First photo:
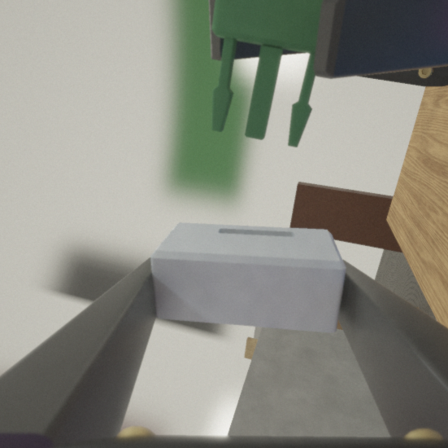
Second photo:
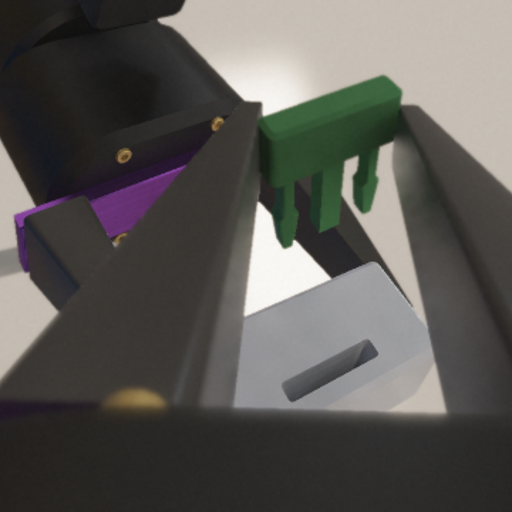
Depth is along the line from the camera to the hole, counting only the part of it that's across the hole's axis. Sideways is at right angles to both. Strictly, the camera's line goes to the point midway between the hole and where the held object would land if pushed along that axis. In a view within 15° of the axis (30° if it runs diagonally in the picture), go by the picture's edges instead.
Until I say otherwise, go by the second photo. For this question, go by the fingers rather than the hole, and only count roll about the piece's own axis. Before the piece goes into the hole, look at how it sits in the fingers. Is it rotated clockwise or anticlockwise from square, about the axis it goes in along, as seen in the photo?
It's rotated anticlockwise from square.
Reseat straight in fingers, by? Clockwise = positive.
+30°
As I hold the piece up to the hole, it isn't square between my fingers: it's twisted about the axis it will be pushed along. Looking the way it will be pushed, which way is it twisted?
Counterclockwise
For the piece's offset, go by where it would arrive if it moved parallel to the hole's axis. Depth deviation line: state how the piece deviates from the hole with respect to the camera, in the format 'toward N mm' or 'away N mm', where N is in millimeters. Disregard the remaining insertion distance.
away 11 mm
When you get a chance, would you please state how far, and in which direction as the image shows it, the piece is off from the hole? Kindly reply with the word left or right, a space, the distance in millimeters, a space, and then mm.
left 14 mm
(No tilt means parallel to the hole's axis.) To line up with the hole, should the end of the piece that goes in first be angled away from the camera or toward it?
toward
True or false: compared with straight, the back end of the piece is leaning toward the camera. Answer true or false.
true
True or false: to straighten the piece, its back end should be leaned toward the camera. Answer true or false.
false
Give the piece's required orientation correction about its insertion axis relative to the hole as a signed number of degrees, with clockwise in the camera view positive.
-2°
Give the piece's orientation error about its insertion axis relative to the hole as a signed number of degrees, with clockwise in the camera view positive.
2°
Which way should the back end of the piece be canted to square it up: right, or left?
It should be canted right.
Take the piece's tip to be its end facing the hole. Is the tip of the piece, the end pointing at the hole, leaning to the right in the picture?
Yes
